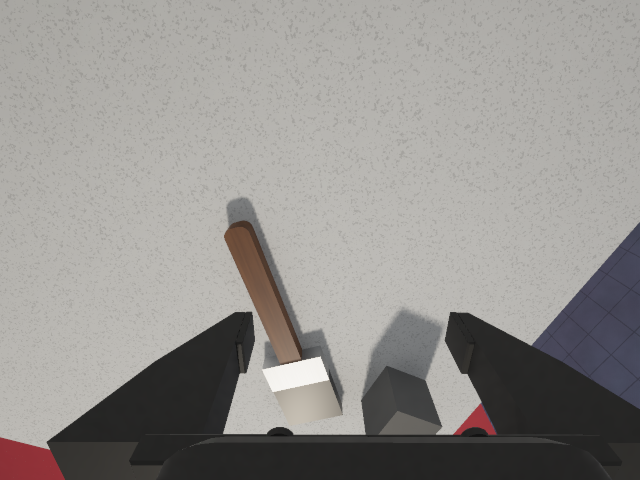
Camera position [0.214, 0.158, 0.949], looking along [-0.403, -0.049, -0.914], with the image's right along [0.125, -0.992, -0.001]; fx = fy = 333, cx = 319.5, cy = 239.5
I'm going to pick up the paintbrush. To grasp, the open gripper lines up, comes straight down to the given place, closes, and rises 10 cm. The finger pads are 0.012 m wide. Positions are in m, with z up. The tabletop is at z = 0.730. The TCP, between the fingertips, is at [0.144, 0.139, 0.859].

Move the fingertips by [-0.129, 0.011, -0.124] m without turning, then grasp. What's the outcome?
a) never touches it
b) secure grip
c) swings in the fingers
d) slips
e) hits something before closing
b

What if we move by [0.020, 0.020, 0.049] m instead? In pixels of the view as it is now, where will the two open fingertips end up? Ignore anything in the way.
[93, 401] and [466, 402]

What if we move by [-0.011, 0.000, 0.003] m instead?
[250, 358] and [440, 358]
